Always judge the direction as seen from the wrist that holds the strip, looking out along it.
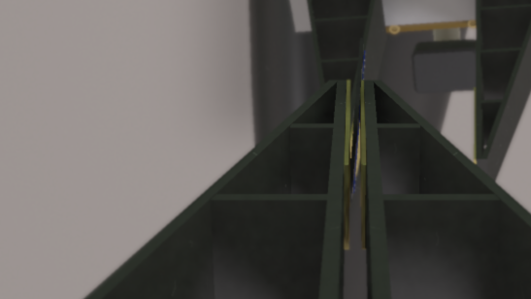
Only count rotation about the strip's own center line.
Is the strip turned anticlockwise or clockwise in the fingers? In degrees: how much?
4.5 deg clockwise
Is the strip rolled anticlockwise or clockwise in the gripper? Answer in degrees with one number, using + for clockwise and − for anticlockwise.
4.5
